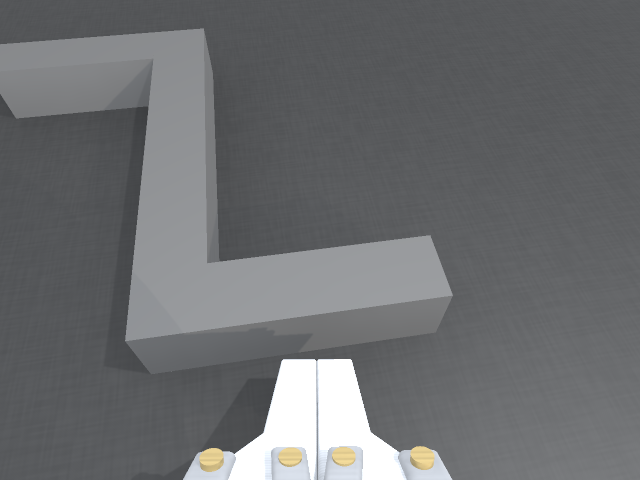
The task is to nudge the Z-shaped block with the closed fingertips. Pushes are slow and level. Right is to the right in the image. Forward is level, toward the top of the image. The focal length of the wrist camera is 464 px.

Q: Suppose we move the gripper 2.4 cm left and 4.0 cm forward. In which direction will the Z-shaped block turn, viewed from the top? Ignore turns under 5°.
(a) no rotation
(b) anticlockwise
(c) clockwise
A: a
